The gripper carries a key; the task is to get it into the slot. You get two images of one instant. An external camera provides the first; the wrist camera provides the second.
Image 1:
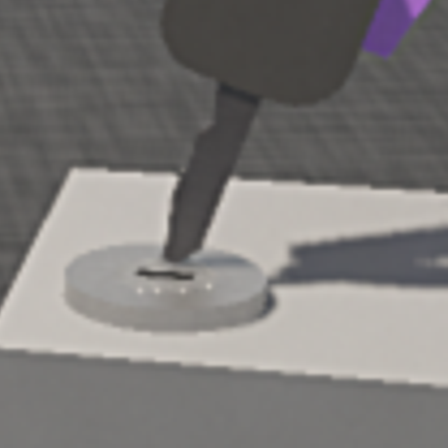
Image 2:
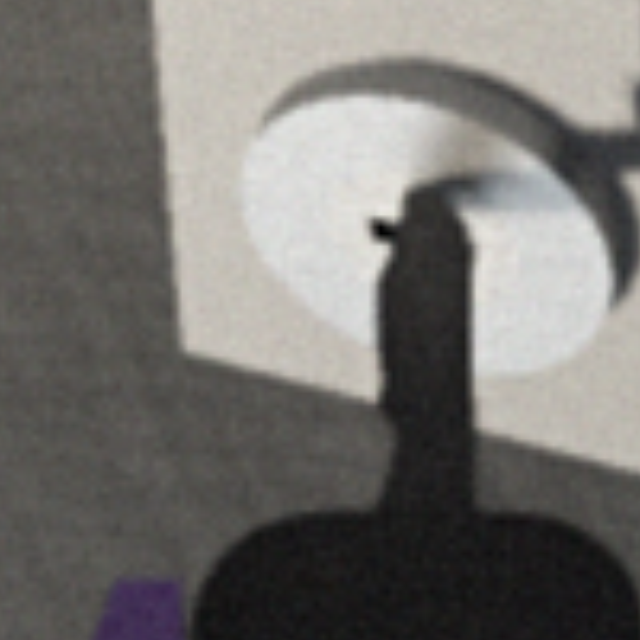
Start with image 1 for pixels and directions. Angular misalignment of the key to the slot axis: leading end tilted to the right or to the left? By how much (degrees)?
left, 18°
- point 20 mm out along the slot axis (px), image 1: (171,119)
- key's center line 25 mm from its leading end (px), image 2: (418,549)
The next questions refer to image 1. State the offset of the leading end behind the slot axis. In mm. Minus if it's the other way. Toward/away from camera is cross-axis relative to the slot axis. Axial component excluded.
+4
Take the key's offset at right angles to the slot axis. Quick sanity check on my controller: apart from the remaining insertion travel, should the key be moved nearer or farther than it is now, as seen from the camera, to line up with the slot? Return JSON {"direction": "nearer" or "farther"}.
{"direction": "nearer"}
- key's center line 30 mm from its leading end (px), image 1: (257,37)
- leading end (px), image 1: (169,260)
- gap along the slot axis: 0 mm
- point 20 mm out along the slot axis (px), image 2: (314,511)
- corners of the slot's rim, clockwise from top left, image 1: (137,269), (195,274), (192,280), (135,276)
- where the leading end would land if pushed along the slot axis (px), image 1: (168,263)
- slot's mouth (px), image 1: (165,275)
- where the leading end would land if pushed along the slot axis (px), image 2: (420,194)
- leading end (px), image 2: (418,200)
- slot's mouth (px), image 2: (422,240)
